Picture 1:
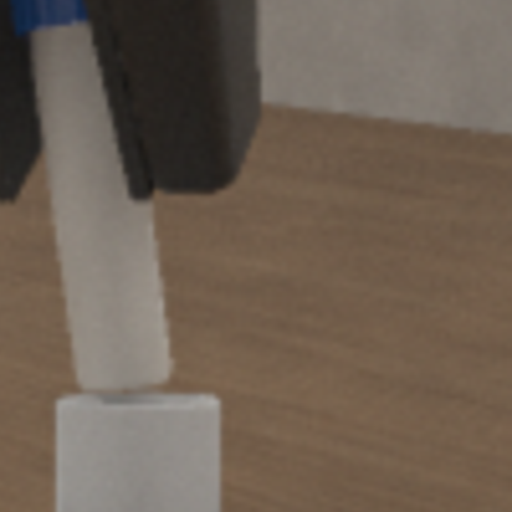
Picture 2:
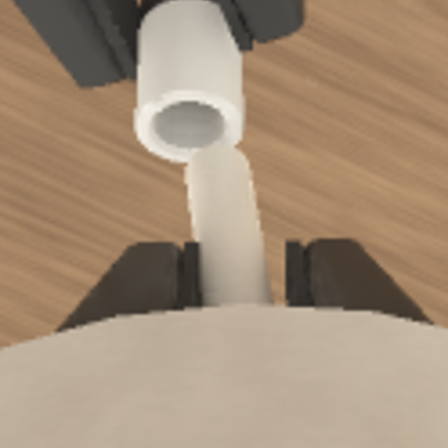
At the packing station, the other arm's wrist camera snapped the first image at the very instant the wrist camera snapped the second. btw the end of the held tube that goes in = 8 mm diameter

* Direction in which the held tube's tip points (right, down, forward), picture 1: [0.14, 0.97, 0.18]
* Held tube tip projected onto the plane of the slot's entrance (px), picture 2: (216, 161)
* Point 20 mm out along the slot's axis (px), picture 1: (136, 147)
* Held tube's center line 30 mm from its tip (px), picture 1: (76, 21)
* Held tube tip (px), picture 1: (125, 384)
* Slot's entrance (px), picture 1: (137, 398)

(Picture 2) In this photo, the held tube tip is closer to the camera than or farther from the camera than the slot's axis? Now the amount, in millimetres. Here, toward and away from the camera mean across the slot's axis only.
Farther, 5.9 mm

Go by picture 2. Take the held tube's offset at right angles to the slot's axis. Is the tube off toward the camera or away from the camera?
away from the camera
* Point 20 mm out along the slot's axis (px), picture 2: (188, 261)
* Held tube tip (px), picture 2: (216, 165)
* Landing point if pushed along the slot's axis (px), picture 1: (125, 392)
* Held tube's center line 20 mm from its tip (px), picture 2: (235, 285)
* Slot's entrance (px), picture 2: (189, 129)

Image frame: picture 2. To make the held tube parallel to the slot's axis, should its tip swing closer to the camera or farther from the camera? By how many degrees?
Closer, 5.4°
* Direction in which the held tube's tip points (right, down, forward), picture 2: [-0.11, -0.71, 0.70]

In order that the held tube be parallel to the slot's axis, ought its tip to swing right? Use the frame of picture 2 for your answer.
Yes
